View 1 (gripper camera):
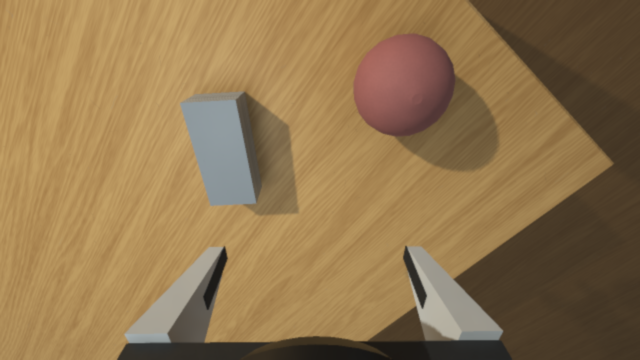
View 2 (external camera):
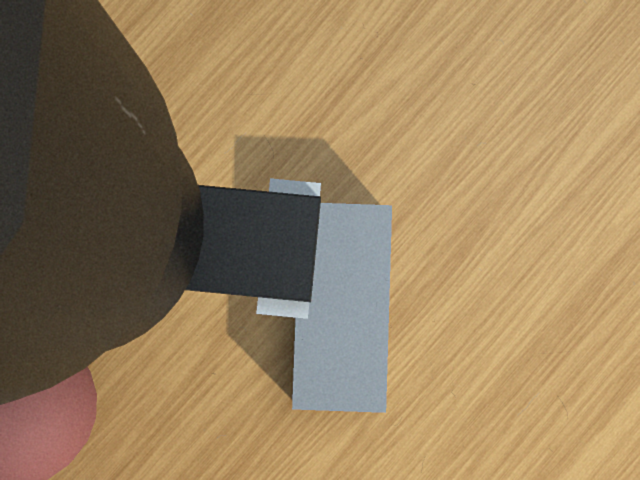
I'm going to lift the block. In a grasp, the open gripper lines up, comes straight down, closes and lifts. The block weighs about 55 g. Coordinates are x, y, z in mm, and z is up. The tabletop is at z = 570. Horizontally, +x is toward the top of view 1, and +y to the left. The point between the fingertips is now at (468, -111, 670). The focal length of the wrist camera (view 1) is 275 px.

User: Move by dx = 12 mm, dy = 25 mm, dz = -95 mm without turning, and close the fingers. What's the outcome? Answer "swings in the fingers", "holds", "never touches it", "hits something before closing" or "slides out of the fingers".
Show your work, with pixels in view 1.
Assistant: Open fingertips: (226, 146) and (335, 147)
Their height above the table: 5 mm
Way in: a finger hits the block at (218, 162).
Answer: hits something before closing
